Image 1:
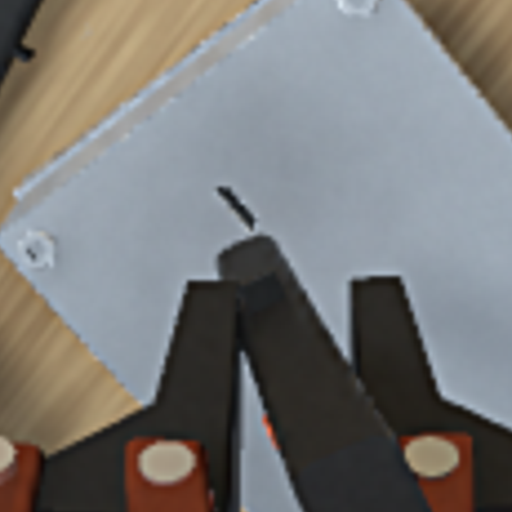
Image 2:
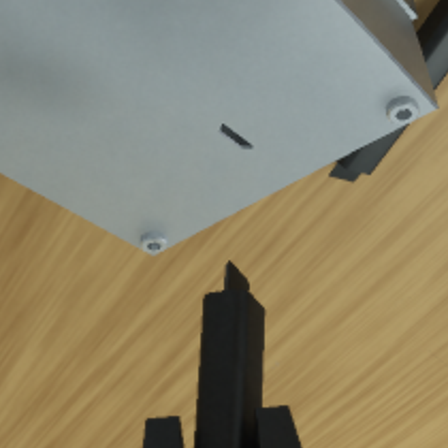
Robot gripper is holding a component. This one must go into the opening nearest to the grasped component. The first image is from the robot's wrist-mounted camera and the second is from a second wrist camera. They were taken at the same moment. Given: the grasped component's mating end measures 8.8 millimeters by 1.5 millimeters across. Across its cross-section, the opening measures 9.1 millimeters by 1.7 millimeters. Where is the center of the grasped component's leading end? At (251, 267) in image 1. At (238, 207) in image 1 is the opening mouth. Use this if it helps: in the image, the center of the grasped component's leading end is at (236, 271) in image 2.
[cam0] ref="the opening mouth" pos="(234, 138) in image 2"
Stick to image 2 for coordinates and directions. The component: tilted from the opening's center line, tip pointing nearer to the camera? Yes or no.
Yes

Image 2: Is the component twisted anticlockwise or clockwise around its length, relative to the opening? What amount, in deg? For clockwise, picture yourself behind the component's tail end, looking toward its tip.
Clockwise, 16°

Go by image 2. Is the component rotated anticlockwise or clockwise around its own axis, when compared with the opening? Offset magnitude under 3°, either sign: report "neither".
Clockwise
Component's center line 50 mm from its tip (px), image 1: (314, 402)
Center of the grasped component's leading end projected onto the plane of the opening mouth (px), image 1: (250, 205)

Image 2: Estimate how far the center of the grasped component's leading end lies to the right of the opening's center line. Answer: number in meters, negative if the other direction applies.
-0.0019
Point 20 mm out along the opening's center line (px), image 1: (237, 247)
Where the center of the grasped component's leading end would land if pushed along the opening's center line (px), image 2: (224, 140)
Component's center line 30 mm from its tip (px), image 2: (227, 439)
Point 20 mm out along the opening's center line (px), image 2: (243, 223)
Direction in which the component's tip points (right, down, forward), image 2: [0.07, -0.91, 0.40]

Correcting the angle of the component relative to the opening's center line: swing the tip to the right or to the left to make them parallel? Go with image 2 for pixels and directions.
Left

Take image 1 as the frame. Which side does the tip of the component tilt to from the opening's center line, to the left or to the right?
Left

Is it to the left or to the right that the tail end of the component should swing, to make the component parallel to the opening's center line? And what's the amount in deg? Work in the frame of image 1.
Left, 6°
